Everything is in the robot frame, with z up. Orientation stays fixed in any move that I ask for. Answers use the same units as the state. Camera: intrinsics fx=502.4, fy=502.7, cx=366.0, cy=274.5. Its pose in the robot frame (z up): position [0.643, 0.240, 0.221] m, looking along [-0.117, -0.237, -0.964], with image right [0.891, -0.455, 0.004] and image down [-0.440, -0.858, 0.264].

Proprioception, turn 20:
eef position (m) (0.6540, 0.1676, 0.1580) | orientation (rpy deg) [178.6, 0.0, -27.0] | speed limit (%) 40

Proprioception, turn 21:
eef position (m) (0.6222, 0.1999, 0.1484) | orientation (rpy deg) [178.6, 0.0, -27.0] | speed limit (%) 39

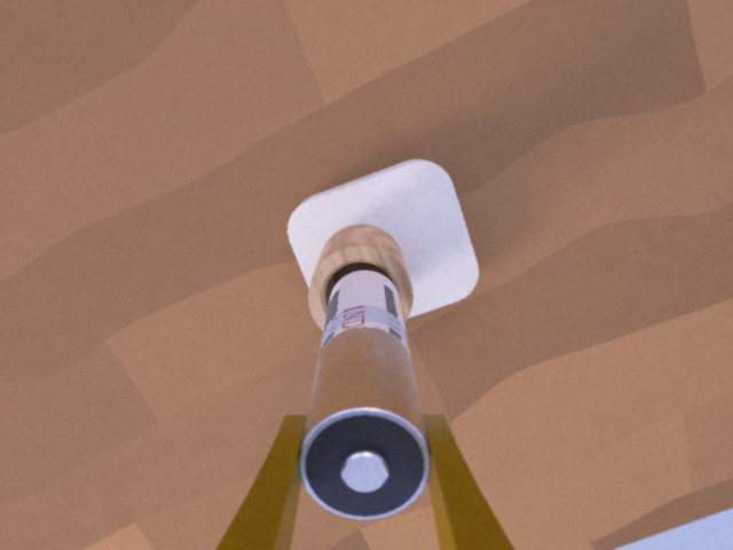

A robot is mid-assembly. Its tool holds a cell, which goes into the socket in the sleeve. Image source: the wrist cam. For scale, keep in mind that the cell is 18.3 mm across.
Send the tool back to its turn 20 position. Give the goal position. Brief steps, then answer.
Now at (0.6222, 0.1999, 0.1484)
Move by (0.0318, -0.0323, 0.0096)
x: 0.6222 + 0.0318 = 0.6540
y: 0.1999 - 0.0323 = 0.1676
z: 0.1484 + 0.0096 = 0.1580
=> (0.6540, 0.1676, 0.1580)
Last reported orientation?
[178.6, 0.0, -27.0]
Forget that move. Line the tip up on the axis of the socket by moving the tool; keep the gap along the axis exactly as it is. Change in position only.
(-0.0012, 0.0000, 0.0000)
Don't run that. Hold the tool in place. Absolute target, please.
(0.6222, 0.1999, 0.1484)
